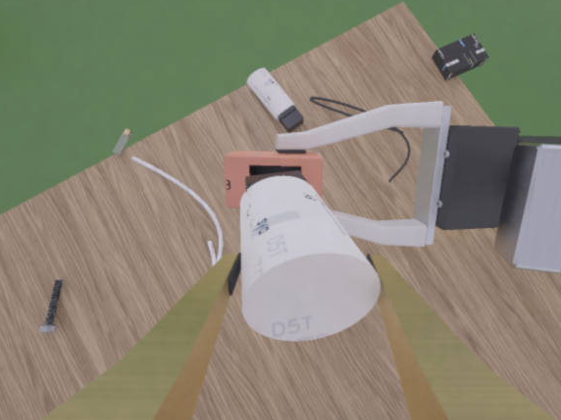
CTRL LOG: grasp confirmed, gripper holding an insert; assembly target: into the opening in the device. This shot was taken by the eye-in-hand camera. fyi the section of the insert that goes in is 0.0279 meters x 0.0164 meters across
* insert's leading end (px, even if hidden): [273, 187]
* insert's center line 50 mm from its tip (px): [287, 224]
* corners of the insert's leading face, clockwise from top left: [246, 176], [297, 170], [299, 198], [250, 205]
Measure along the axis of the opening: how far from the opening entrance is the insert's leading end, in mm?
Unclear from nearly end-on: probably 8 to 28 mm. A side view would help.
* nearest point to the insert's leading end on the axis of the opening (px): [272, 188]
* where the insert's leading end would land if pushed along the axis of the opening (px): [277, 181]
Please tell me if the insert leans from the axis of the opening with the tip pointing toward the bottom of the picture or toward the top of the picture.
up
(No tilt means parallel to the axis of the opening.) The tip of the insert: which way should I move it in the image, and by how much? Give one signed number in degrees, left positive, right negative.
-11°
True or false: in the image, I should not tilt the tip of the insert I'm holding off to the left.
True
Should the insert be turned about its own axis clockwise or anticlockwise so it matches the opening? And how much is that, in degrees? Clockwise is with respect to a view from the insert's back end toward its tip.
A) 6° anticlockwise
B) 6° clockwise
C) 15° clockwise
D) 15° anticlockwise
B
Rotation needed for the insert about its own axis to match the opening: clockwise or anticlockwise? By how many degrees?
clockwise, 6°
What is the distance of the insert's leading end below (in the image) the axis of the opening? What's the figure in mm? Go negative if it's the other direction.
0
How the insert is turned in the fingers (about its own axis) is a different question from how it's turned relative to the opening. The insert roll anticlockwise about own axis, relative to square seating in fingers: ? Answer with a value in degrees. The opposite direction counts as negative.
5
